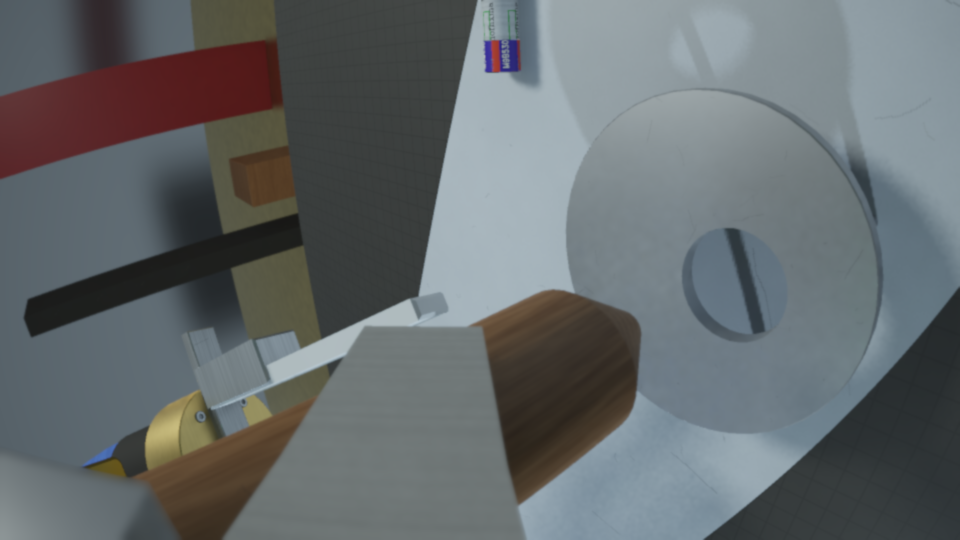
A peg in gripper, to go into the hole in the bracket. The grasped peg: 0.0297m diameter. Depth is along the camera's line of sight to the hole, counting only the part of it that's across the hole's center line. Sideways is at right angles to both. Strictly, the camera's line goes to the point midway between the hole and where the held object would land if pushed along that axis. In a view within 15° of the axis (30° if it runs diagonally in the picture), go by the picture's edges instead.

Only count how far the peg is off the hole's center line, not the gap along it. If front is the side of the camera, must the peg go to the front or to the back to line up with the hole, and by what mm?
To the front, 4.5 mm.
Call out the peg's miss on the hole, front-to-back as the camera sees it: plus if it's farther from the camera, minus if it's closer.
+4.5 mm
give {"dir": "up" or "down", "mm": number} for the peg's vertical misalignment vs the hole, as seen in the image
{"dir": "up", "mm": 6.3}
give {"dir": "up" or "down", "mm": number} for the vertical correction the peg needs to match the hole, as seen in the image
{"dir": "down", "mm": 6.3}
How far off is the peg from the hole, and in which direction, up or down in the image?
6.3 mm up
